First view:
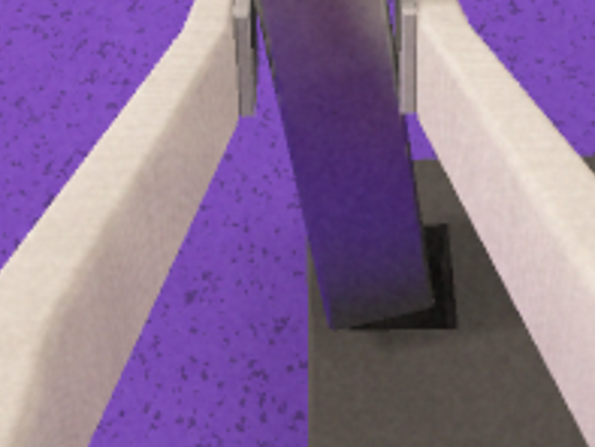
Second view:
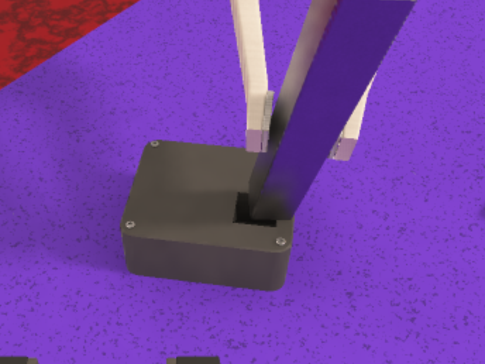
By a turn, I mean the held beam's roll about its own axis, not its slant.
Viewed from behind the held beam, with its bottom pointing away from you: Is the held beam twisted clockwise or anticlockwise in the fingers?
anticlockwise
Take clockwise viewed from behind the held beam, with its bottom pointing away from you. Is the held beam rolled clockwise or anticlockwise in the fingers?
anticlockwise
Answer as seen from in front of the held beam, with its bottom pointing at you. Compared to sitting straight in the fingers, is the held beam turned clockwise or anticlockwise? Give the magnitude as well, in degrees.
clockwise, 9 degrees
